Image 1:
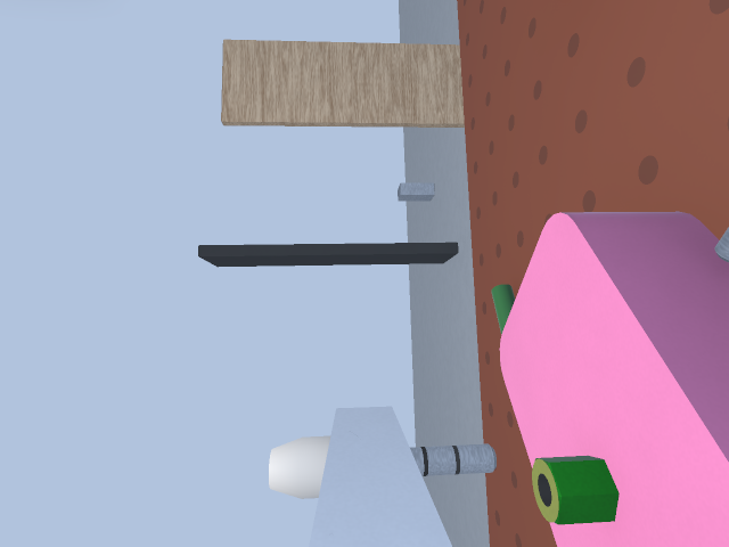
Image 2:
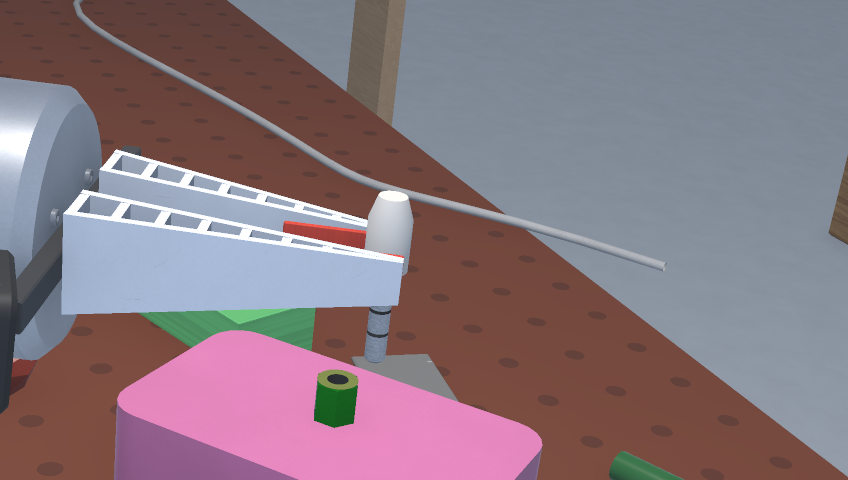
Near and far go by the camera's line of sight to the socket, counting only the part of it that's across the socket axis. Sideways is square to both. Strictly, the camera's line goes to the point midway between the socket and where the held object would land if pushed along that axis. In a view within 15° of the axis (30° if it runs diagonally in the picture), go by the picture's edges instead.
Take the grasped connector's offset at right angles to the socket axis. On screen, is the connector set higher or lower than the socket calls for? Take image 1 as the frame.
higher
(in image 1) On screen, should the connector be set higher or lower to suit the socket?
lower
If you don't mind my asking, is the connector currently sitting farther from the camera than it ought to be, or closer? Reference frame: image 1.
farther
